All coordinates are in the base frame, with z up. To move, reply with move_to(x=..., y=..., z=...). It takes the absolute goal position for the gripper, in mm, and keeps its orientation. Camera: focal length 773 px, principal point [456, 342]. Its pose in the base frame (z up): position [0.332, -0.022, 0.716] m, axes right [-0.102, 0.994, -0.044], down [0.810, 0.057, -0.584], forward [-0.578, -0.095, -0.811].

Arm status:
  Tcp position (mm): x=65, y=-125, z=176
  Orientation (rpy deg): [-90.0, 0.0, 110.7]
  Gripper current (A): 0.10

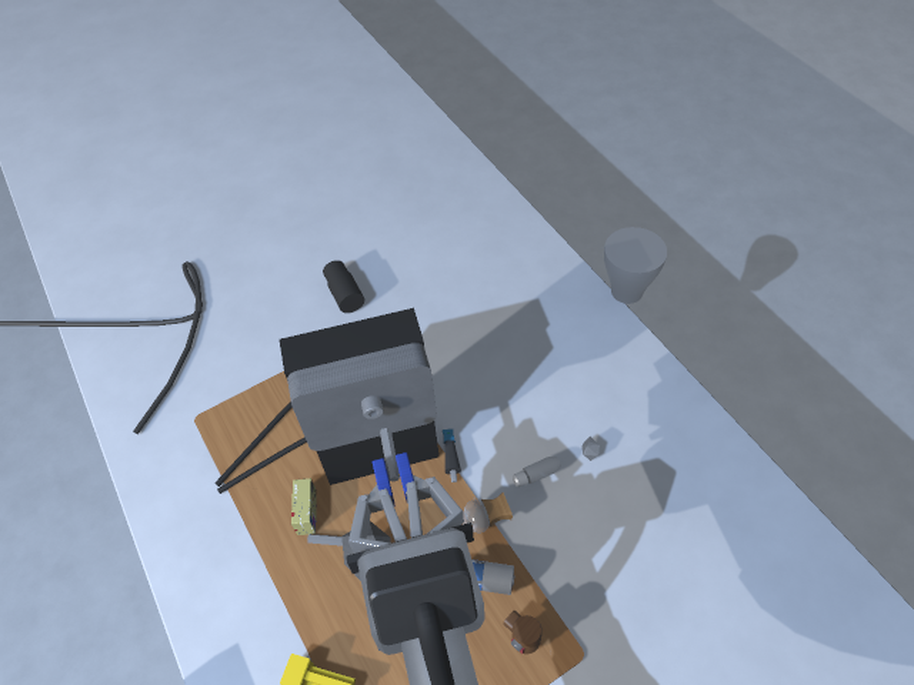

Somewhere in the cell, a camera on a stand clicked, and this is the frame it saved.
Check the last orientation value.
[-90.0, 0.0, 110.7]
